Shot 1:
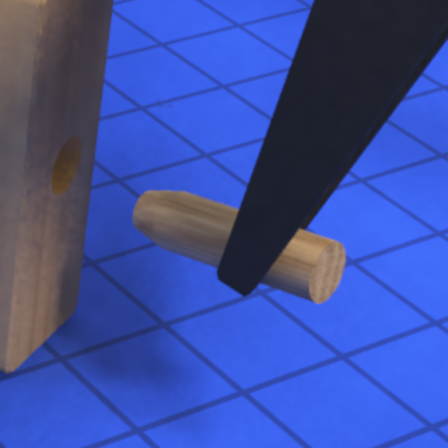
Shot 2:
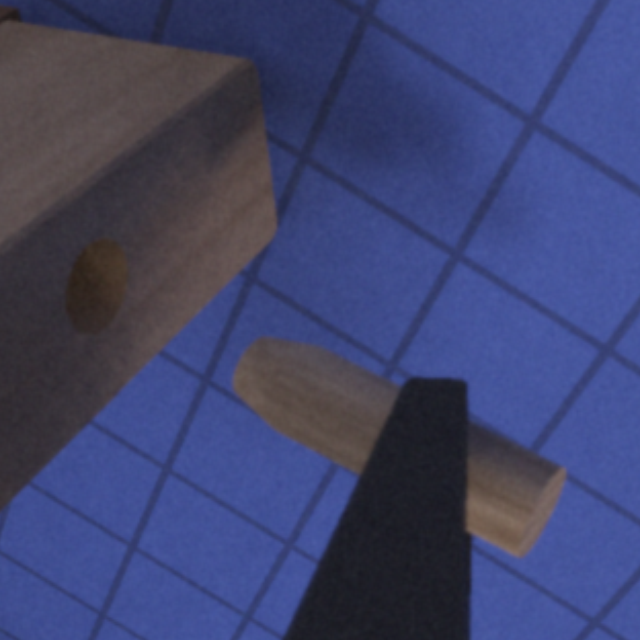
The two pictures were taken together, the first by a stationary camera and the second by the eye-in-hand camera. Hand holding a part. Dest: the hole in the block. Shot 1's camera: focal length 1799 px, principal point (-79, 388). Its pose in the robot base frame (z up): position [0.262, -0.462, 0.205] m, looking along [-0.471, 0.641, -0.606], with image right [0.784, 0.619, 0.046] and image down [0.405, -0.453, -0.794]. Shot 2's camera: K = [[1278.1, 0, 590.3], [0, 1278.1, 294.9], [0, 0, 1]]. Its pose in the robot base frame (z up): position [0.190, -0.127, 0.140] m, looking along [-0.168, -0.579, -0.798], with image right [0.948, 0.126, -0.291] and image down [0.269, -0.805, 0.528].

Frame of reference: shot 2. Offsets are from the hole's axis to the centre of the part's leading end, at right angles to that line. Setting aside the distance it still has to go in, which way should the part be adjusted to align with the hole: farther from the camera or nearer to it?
Nearer

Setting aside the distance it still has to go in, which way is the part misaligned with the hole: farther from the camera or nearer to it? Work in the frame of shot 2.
Farther
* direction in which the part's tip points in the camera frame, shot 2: [-0.89, -0.41, 0.22]
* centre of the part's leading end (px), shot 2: (252, 365)
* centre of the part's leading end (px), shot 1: (145, 210)
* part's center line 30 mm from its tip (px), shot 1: (290, 259)

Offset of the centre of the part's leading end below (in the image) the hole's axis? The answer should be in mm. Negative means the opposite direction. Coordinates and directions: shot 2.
+4.9
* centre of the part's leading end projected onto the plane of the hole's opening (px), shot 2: (105, 332)
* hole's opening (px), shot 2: (97, 287)
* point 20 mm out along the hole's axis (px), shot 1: (165, 199)

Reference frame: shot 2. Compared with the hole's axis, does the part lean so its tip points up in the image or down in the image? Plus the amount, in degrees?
up, 13.4 degrees
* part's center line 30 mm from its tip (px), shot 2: (484, 482)
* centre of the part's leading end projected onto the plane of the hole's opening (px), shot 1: (50, 177)
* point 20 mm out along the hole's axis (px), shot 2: (256, 320)
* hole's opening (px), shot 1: (66, 165)

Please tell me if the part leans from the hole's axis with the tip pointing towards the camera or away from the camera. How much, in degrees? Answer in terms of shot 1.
away, 13.4 degrees

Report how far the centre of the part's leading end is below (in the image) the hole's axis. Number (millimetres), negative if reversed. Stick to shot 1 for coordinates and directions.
+2.9

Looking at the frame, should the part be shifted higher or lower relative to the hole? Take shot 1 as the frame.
Higher
